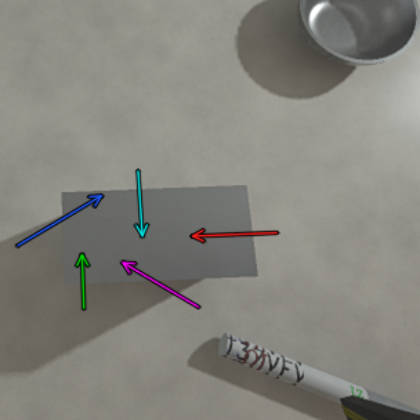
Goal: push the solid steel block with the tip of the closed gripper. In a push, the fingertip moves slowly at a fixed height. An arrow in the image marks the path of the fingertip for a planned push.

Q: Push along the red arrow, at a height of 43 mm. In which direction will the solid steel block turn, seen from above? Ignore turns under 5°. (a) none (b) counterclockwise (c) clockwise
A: a
